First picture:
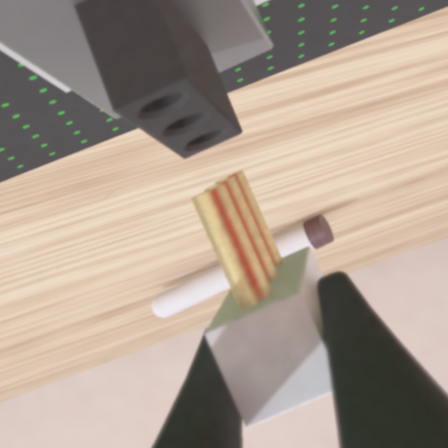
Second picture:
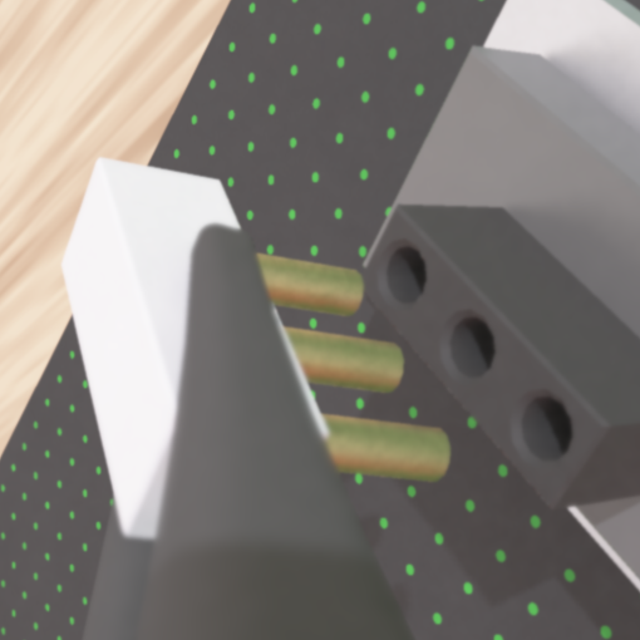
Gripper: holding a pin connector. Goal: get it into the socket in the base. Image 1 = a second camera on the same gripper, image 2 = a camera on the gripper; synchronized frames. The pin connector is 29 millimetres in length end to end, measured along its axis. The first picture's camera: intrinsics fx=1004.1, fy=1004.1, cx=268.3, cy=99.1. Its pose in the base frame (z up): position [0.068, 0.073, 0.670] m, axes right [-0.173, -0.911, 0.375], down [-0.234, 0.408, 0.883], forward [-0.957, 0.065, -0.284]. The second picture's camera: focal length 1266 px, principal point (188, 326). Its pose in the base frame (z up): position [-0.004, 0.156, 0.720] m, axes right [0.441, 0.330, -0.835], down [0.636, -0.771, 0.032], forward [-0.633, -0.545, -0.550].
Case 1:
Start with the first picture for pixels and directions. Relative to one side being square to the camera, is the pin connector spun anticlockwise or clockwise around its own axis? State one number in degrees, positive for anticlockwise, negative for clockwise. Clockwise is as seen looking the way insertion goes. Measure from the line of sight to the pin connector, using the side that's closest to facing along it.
9

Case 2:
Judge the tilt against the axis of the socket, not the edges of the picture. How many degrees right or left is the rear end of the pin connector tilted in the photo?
2° right.

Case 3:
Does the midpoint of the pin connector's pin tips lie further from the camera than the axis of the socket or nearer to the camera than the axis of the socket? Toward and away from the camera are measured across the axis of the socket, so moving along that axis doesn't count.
nearer

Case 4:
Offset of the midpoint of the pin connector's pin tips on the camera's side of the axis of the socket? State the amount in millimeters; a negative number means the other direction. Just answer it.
1

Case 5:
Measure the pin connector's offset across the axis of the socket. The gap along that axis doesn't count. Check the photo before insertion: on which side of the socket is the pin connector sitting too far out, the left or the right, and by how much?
The right, 1 mm

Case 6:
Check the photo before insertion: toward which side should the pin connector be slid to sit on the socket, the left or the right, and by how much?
The left, 1 mm

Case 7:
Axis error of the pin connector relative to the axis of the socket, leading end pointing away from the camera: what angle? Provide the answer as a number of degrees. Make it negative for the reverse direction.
-15
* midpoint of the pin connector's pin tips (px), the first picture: (218, 183)
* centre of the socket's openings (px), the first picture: (186, 124)
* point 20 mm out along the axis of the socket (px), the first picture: (236, 251)
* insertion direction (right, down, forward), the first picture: [-0.38, -0.88, 0.28]
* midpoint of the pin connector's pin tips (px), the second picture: (390, 368)
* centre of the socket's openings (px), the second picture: (467, 347)
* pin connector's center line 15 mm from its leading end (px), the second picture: (249, 348)
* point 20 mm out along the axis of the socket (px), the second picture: (311, 356)
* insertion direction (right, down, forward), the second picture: [0.83, -0.03, 0.55]
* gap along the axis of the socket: 10 mm
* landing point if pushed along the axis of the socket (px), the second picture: (465, 363)
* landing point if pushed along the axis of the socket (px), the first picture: (193, 119)

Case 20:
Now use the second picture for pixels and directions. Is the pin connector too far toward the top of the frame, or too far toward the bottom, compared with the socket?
Too far toward the bottom
